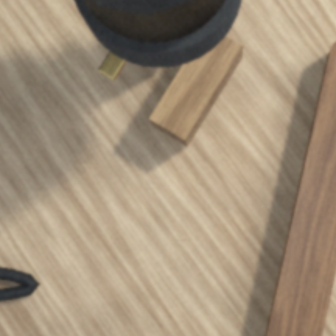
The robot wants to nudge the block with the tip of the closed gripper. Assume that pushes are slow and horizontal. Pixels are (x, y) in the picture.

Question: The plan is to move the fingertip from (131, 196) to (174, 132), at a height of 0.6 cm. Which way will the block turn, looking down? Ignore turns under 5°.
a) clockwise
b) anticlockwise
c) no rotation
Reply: c
